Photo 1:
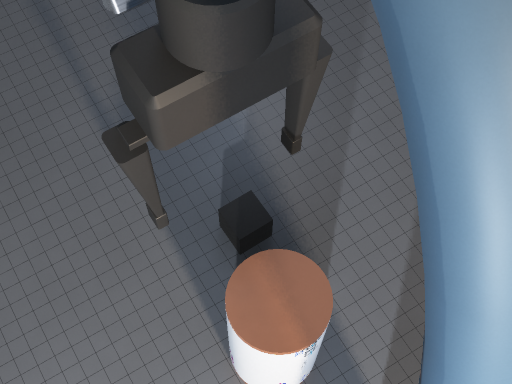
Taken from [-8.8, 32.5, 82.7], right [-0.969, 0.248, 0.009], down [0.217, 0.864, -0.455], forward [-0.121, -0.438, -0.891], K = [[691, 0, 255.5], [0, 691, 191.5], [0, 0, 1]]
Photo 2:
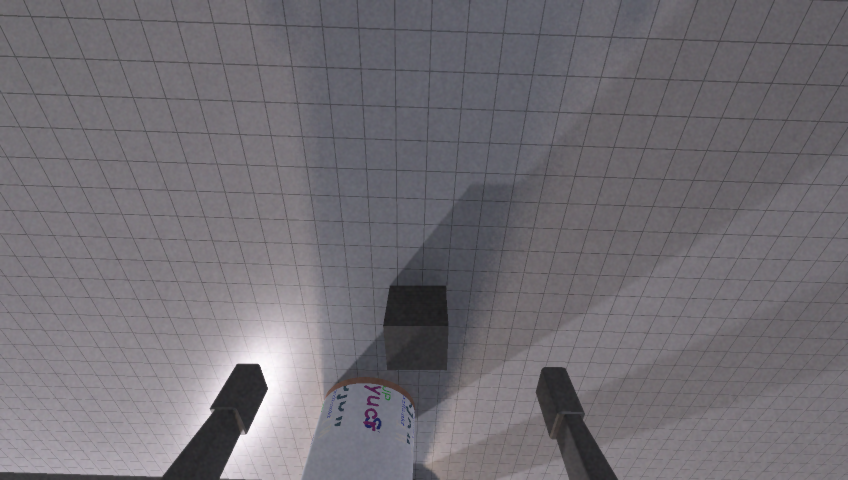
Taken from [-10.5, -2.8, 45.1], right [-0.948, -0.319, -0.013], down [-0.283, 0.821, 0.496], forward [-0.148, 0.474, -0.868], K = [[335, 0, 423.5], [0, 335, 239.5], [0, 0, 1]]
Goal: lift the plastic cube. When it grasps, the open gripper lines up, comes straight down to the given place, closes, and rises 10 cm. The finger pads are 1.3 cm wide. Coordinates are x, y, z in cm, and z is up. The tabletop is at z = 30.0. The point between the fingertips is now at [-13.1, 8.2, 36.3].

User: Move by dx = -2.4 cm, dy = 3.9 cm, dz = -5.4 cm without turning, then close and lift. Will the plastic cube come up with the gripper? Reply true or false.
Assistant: false
